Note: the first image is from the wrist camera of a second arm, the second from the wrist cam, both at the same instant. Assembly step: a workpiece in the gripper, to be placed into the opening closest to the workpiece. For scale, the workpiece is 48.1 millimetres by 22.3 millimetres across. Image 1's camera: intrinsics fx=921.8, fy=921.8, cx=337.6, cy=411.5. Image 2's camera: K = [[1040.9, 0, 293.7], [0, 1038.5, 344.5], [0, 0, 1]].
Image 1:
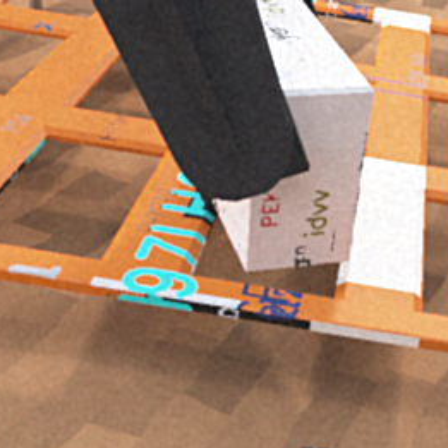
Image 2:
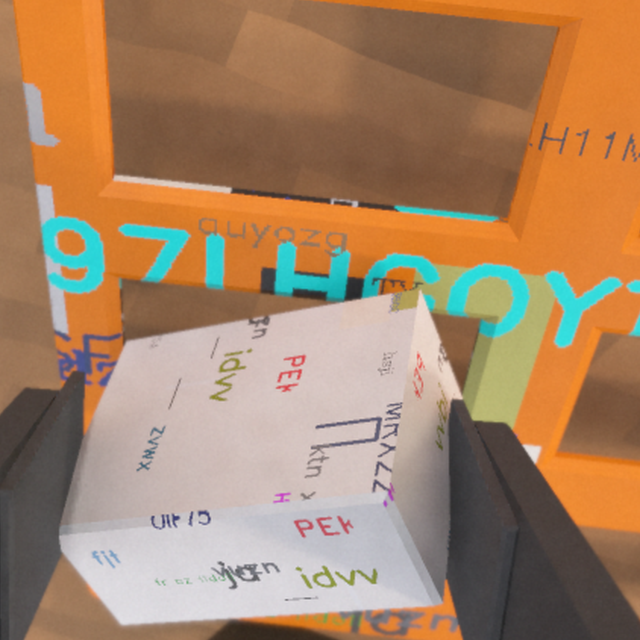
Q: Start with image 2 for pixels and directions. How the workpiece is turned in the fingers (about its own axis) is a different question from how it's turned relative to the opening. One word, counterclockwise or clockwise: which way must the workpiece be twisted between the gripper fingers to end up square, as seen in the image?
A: clockwise
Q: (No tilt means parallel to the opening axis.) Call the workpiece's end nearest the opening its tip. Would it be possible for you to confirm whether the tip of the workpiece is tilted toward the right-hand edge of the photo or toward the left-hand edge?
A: It is tilted toward the right-hand edge.
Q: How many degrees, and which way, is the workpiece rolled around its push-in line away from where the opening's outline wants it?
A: 25.7° counterclockwise.
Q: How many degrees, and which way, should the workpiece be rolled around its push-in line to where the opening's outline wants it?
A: 25.7° clockwise.
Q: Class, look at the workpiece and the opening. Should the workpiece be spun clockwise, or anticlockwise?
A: clockwise
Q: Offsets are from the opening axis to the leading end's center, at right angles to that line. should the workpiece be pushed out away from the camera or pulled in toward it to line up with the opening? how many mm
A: pushed out away from the camera, 4.0 mm
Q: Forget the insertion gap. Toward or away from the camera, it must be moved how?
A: Away from the camera
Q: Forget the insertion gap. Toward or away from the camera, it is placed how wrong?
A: Too much toward the camera
